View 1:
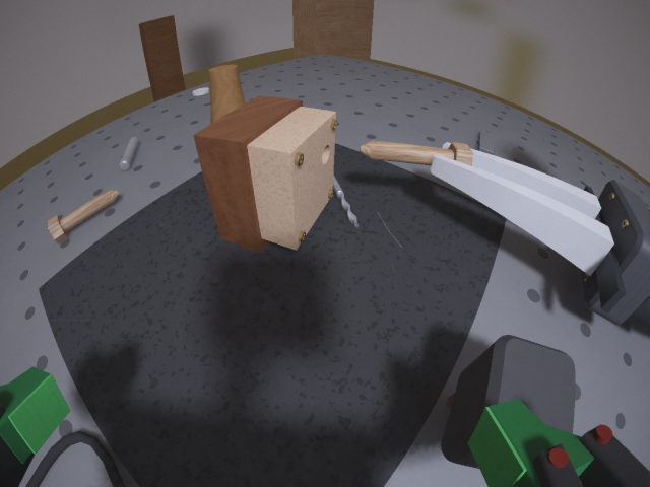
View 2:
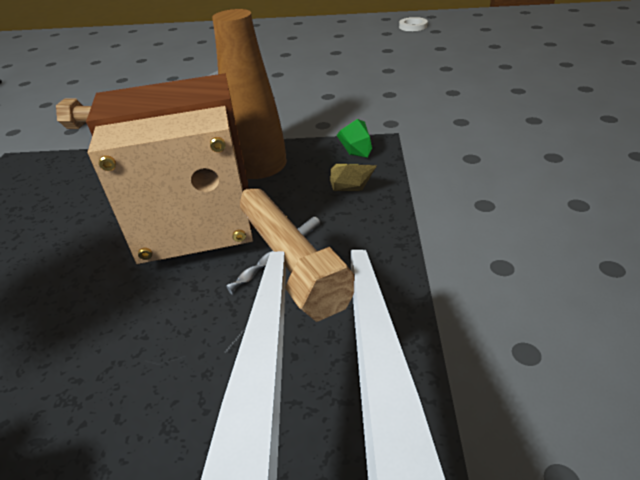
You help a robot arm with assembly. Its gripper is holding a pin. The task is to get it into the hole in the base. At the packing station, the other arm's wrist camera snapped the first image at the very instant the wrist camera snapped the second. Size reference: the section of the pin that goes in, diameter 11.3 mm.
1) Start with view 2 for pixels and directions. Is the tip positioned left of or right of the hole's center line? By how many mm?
right, 16.0 mm
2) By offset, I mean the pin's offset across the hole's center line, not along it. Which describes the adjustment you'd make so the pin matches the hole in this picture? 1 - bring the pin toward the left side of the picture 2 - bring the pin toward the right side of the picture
1
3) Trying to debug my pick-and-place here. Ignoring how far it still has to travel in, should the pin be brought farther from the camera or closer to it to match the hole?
Farther
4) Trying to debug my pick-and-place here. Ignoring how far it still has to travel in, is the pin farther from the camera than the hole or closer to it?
Closer
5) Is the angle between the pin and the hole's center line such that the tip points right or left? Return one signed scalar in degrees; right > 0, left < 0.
-17
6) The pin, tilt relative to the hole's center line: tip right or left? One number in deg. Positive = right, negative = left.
-17
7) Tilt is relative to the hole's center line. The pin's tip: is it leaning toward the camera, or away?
away
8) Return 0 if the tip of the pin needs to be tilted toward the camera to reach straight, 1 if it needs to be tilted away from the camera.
0
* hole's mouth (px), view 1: (325, 155)
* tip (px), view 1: (360, 149)
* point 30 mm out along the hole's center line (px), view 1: (378, 167)
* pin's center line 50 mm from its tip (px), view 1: (442, 158)
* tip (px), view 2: (246, 193)
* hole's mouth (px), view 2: (205, 180)
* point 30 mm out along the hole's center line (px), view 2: (207, 222)
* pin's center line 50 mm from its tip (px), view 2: (306, 264)
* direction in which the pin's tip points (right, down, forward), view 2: [-0.50, -0.53, 0.68]
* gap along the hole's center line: 15.1 mm
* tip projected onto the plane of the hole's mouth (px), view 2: (243, 173)
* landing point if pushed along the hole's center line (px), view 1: (336, 143)
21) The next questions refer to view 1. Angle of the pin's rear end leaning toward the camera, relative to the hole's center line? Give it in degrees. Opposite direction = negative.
-15
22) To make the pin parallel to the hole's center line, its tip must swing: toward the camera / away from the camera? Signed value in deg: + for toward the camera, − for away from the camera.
-15
